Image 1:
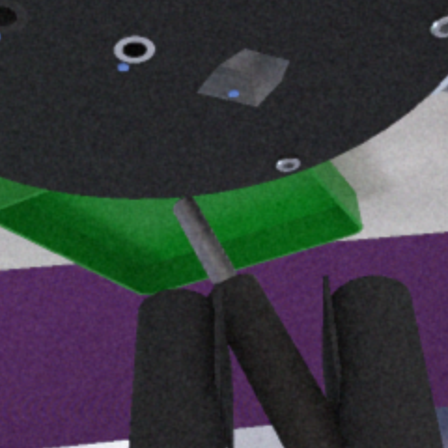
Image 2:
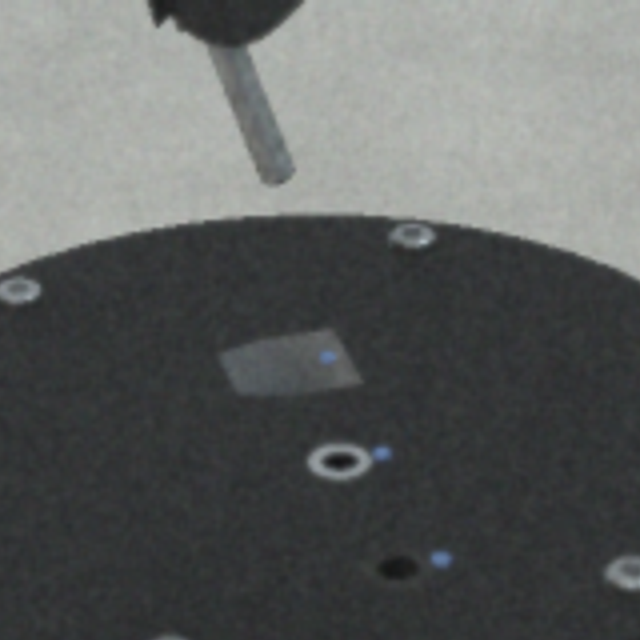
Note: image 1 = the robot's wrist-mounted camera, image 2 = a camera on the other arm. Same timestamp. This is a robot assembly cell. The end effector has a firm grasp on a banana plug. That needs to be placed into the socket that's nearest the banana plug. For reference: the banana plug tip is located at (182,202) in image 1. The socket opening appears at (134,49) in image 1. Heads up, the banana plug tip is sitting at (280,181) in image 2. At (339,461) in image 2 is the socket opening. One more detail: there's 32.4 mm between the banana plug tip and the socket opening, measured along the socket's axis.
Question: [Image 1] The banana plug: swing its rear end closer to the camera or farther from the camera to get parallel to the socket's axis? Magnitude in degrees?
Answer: 9° farther
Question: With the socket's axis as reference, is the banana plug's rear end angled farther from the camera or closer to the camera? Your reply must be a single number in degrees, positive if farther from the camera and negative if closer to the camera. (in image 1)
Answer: -9
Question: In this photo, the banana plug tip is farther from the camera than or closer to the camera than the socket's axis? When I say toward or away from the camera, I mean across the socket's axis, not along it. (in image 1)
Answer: closer
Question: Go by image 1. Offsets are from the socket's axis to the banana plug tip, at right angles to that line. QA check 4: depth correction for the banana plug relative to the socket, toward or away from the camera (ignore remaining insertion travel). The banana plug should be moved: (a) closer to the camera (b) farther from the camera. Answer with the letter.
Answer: b
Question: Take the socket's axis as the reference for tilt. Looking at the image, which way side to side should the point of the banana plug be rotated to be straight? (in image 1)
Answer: Right
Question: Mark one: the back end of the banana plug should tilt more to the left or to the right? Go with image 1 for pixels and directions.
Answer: left
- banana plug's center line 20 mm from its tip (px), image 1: (237,301)
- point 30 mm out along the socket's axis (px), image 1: (147,196)
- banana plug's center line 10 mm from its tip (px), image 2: (244,90)
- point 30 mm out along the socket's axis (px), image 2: (326,215)
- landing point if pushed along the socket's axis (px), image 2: (298,448)
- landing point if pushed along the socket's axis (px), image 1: (165,42)
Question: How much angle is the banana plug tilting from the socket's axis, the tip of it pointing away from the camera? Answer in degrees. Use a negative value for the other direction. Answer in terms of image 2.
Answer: -9
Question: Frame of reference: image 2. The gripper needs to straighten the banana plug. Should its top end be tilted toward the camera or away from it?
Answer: toward
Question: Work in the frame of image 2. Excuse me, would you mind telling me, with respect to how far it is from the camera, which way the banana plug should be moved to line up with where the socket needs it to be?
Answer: Nearer the camera
